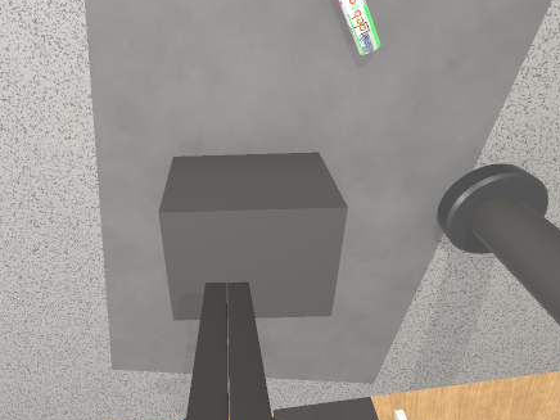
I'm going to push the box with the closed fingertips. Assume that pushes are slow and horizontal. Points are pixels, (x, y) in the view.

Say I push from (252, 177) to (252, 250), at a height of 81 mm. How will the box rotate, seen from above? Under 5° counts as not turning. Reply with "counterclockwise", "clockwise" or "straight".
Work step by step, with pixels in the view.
In the view, it goes mostly down.
The center of mass is at (248, 232). Projected to the push's height, it's at (251, 260).
The push's line passes through the center of mass.
Pushing down, through the center of mass, slides it with almost no turn.
Answer: straight
